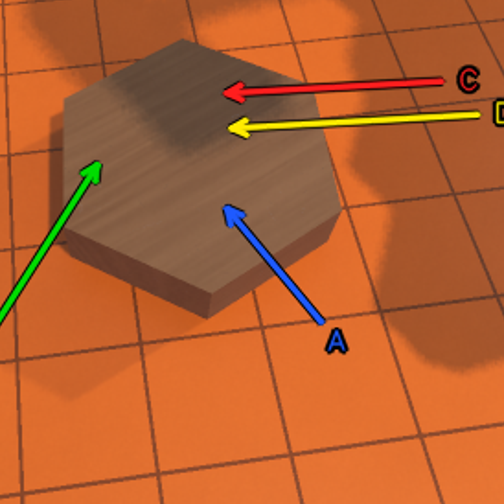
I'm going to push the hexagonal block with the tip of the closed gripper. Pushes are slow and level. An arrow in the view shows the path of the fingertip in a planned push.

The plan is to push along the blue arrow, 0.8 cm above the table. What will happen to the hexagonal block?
It slides along with almost no turn.
